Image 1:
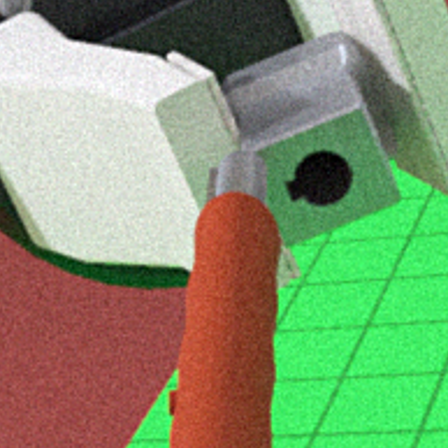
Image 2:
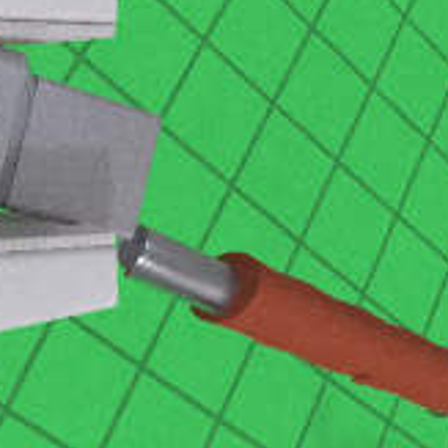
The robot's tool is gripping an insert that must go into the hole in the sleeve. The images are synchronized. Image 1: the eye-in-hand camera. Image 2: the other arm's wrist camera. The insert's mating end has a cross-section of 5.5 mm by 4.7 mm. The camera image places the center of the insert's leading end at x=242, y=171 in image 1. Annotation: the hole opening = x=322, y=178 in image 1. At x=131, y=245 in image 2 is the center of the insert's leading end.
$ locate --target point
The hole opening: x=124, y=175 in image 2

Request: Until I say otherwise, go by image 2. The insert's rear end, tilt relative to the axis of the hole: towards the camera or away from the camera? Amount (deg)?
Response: 7.4 deg away
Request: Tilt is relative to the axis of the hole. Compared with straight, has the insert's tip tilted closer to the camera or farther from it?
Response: Closer to the camera.
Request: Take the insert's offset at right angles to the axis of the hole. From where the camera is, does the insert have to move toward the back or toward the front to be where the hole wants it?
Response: back
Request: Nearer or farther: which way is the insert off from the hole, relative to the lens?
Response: Nearer
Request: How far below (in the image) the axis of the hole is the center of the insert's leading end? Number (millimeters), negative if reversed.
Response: 7
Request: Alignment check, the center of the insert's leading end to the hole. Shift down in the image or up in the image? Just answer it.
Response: Up
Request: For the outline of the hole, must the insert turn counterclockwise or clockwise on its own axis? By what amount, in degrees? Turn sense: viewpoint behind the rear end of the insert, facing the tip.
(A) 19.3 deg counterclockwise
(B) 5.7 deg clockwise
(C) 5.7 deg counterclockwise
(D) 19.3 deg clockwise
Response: A
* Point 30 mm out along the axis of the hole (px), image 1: x=354, y=301
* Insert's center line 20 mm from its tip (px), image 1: x=233, y=285
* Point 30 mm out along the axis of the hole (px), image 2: x=348, y=239
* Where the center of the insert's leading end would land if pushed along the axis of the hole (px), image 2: x=127, y=244
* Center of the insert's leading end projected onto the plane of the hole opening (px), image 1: x=242, y=169
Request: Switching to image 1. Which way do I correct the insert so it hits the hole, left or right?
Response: right
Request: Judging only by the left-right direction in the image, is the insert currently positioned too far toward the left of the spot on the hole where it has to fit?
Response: Yes
